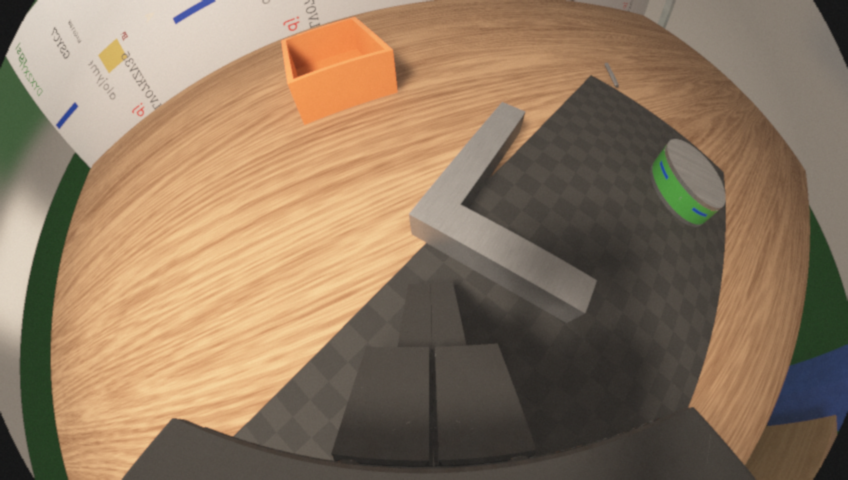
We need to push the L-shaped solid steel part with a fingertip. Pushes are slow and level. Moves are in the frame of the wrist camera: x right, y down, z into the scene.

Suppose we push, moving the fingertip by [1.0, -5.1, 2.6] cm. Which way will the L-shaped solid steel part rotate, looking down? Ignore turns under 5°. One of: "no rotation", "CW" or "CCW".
CW

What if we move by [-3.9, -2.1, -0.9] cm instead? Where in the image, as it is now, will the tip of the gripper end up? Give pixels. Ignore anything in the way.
[361, 261]

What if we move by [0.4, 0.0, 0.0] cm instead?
[437, 296]

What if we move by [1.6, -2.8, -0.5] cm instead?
[459, 249]
